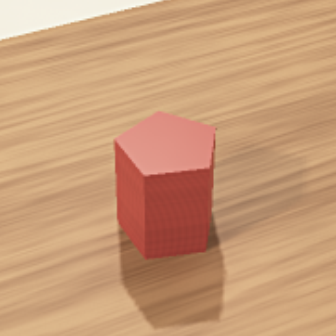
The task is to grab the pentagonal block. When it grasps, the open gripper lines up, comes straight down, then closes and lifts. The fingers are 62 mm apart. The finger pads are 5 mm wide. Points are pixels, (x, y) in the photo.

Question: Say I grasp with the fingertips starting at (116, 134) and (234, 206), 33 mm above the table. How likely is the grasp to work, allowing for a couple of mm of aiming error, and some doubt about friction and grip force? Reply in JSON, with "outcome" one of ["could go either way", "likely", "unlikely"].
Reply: {"outcome": "likely"}
